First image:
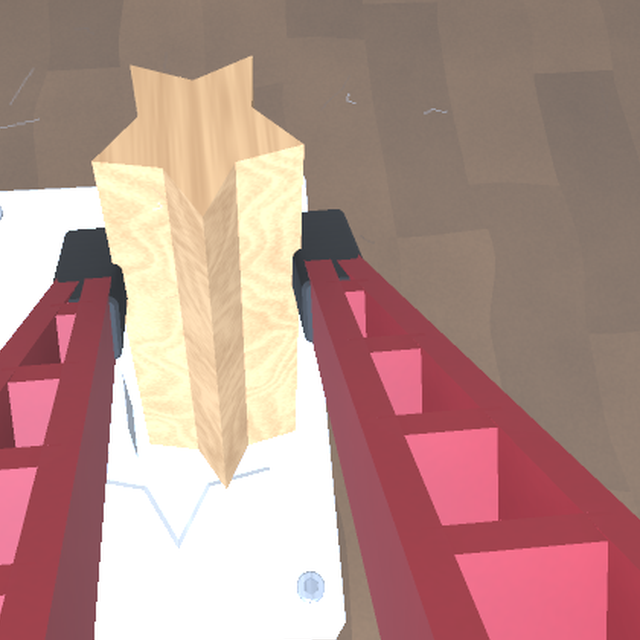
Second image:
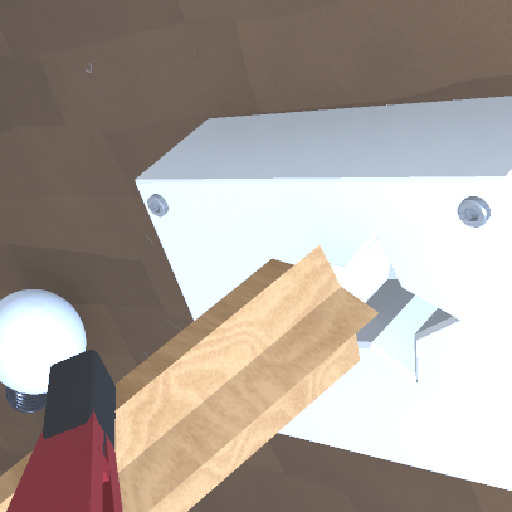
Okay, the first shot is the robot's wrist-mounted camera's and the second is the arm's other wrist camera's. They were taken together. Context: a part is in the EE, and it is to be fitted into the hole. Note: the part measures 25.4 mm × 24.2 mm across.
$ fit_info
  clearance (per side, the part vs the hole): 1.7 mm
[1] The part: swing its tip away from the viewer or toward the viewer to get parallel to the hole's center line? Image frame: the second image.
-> away
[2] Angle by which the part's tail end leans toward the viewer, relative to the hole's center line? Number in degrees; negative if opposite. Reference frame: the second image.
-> -7
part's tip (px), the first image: (221, 415)
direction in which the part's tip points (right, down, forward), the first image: [0.03, 0.65, 0.76]
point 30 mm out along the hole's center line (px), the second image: (279, 408)
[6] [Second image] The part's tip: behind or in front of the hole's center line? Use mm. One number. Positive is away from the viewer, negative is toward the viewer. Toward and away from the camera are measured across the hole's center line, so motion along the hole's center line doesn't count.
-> -4.4
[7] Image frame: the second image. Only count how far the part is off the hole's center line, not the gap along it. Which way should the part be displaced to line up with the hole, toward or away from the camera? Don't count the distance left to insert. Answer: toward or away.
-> away
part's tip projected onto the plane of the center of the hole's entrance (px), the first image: (222, 429)
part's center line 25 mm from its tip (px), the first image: (215, 347)
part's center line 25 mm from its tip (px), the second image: (228, 382)
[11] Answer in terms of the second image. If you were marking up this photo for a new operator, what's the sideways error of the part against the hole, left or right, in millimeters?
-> Left, 7.5 mm
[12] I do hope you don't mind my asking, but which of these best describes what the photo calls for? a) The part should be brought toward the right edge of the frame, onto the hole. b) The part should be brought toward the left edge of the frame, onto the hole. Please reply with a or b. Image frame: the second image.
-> a
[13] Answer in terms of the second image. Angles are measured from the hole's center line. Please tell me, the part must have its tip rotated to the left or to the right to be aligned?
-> To the left.
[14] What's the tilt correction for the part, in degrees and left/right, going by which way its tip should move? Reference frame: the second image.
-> 5° left
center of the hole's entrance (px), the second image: (371, 310)
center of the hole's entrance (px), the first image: (176, 441)
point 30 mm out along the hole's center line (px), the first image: (165, 392)
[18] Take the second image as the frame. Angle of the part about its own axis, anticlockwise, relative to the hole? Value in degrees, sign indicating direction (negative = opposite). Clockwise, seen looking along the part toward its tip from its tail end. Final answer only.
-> +2
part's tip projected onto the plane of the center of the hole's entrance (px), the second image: (353, 272)
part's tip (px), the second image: (324, 301)
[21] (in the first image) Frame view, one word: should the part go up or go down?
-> down
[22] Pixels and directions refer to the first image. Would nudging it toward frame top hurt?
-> Yes
